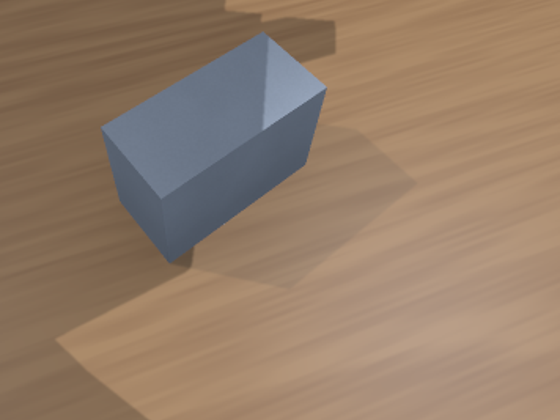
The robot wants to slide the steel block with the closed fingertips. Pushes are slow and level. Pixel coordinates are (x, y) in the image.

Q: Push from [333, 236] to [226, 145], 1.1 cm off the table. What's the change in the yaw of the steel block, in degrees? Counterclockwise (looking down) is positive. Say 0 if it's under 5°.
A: 43
